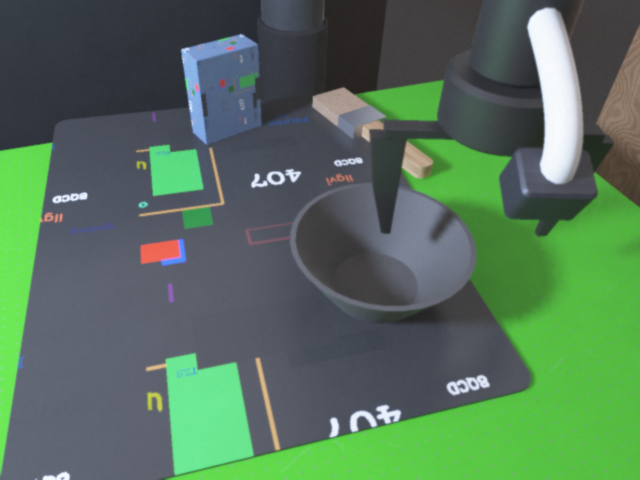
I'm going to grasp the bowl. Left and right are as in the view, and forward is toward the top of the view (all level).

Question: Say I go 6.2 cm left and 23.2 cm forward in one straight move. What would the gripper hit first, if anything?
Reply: Nothing
